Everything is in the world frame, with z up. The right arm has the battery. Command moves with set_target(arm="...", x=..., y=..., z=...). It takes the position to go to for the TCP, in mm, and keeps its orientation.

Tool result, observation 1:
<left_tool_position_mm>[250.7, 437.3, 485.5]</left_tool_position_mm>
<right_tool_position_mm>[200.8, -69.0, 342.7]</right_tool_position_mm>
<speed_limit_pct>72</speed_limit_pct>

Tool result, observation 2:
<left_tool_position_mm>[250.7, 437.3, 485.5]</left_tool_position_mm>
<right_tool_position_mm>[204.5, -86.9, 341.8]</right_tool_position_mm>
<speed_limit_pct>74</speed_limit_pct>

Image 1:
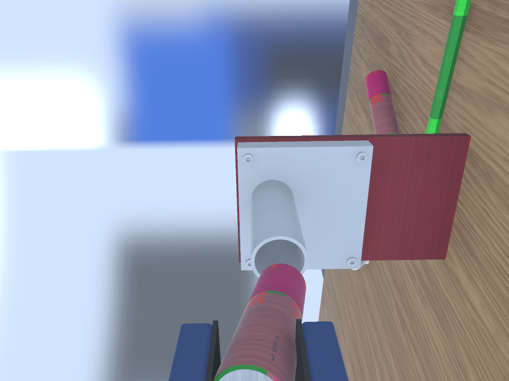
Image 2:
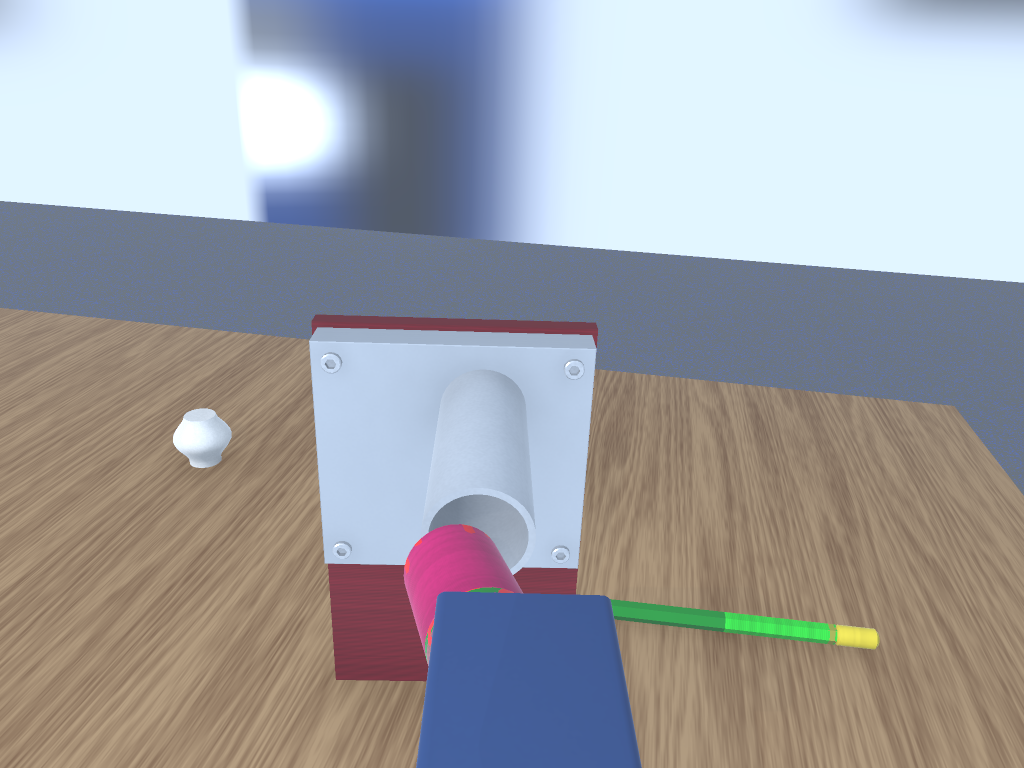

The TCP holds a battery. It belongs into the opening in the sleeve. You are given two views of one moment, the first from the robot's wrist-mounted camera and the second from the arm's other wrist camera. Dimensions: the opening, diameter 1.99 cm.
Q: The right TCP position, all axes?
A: [204.5, -86.9, 341.8]
